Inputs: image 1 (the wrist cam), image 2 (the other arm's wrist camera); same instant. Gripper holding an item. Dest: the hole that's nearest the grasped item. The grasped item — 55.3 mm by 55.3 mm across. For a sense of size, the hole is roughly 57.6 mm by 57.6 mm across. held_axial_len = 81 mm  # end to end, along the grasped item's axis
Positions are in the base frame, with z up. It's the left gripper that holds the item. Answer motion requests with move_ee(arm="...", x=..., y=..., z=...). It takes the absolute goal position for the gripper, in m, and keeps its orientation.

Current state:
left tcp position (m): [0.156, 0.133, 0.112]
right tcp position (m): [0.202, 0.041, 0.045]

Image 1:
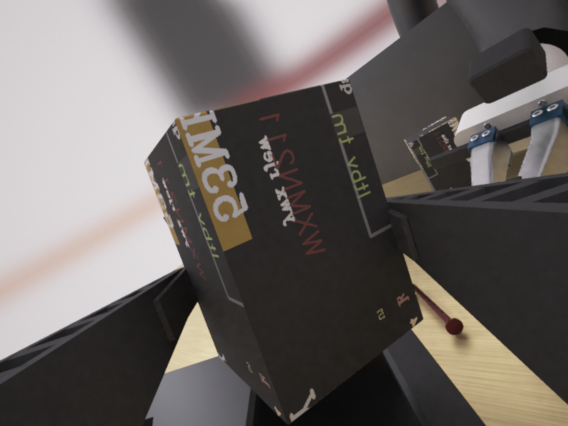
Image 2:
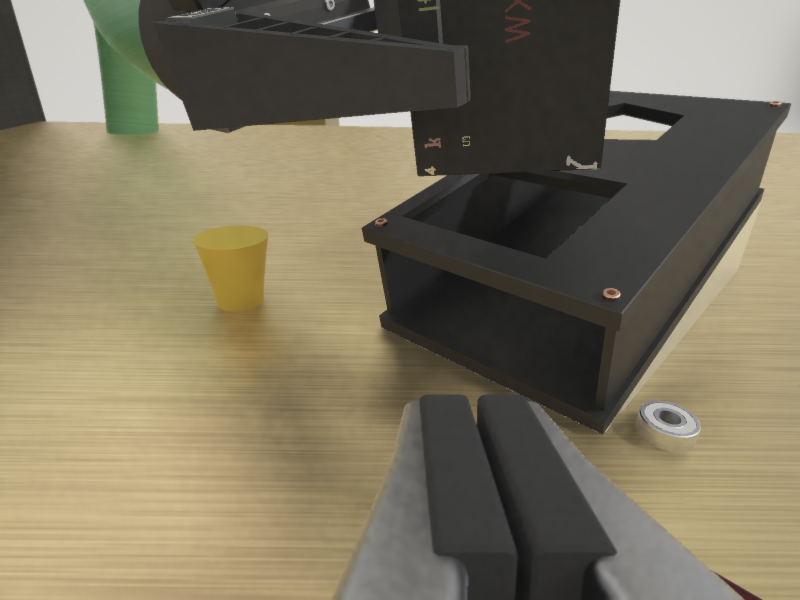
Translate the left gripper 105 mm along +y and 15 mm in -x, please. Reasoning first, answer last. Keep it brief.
Now at [0.156, 0.133, 0.112]
Move by [-0.015, 0.105, 0.000]
x: 0.156 - 0.015 = 0.141
y: 0.133 + 0.105 = 0.238
z: 0.112 + 0.000 = 0.112
=> move_ee(arm="left", x=0.141, y=0.238, z=0.112)
